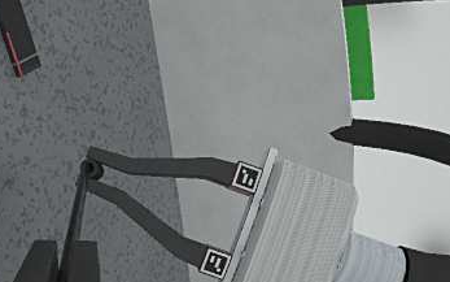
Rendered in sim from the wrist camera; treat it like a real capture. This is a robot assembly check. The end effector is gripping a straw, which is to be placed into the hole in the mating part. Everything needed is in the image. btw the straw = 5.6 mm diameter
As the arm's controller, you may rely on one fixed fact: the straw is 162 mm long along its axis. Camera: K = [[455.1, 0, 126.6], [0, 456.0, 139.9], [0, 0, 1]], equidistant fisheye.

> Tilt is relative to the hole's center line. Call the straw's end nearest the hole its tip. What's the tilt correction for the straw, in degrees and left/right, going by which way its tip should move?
2° right
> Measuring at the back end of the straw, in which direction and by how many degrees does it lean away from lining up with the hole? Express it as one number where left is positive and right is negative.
-2°
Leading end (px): x=86, y=167
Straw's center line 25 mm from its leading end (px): x=83, y=178
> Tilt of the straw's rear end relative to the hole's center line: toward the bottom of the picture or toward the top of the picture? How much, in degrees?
18° down
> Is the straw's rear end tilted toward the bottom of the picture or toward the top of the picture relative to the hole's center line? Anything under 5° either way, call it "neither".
Down
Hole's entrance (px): x=88, y=167
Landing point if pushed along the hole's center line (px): x=86, y=167
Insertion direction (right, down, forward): [0.00, 0.12, 0.99]
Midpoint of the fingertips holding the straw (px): x=66, y=270
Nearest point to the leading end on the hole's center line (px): x=88, y=167
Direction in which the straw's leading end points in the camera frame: [-0.04, -0.21, 0.98]
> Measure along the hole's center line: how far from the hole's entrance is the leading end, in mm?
Hard to tell from nearly end-on: roughly 0 to 15 mm. A side view would settle it.
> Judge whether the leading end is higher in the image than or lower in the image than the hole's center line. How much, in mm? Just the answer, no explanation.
0 mm
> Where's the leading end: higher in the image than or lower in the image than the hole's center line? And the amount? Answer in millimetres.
0 mm
